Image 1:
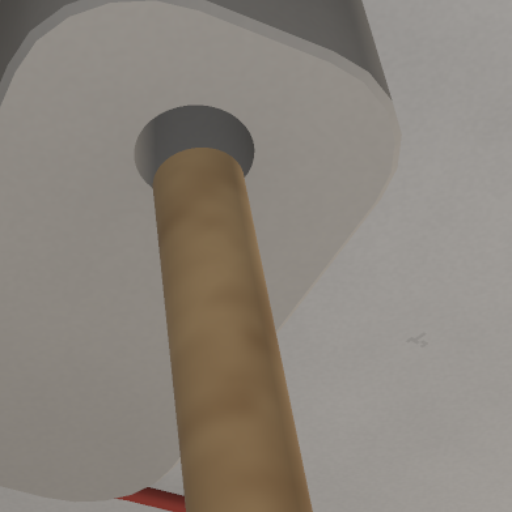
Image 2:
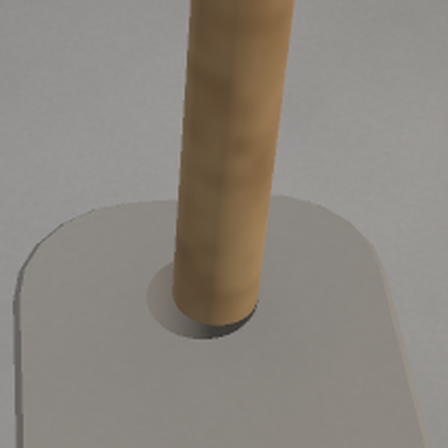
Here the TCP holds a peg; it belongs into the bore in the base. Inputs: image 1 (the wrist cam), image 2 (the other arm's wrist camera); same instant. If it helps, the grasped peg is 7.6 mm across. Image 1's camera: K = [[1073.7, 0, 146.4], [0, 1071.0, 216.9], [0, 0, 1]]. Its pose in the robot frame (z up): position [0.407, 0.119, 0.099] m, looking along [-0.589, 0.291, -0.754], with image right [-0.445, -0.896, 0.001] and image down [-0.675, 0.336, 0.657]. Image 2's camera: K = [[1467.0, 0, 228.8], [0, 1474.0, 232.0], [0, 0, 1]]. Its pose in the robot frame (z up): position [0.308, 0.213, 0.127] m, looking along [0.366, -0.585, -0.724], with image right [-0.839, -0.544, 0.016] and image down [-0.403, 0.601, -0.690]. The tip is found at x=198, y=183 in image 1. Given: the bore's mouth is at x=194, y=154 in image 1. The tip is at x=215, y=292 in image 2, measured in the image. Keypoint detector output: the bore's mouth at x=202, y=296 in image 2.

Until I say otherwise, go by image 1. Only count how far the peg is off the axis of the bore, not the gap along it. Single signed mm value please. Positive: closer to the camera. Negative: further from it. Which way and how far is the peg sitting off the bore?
-1.7

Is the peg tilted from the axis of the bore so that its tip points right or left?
Left

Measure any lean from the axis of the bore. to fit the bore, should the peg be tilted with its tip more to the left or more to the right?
right
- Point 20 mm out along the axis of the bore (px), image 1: x=204, y=331
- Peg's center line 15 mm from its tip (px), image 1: x=218, y=315
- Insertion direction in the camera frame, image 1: [0.00, -0.66, 0.75]
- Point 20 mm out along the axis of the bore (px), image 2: x=203, y=131
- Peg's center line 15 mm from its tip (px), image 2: x=226, y=167
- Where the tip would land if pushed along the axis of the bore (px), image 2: x=214, y=306
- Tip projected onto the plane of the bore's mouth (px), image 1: x=197, y=169

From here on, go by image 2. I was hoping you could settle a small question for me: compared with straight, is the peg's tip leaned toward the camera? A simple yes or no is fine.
Yes

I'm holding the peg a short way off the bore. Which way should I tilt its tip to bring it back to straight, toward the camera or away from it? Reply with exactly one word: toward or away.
away
